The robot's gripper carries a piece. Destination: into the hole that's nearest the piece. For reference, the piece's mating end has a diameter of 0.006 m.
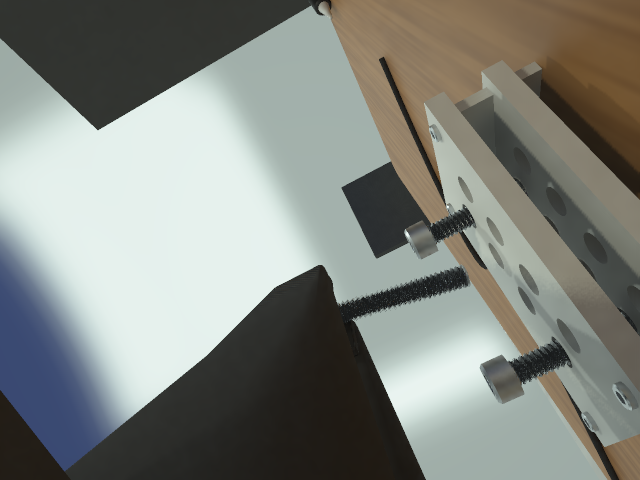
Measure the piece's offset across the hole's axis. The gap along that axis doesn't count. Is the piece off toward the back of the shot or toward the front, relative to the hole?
Toward the front
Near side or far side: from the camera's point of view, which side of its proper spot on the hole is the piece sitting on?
Near side
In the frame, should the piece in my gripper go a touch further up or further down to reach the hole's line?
up
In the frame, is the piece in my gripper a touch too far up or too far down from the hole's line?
down
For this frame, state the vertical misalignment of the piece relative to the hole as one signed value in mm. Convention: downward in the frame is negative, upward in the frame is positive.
-1.1 mm
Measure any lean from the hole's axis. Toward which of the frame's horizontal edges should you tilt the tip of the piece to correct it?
Toward the top edge
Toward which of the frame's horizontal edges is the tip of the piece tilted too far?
Toward the bottom edge
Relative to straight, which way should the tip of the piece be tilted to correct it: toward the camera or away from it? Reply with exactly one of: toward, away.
toward
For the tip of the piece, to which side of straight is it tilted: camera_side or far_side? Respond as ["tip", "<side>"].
["tip", "far_side"]
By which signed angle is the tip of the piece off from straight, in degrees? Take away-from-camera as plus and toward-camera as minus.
+4°
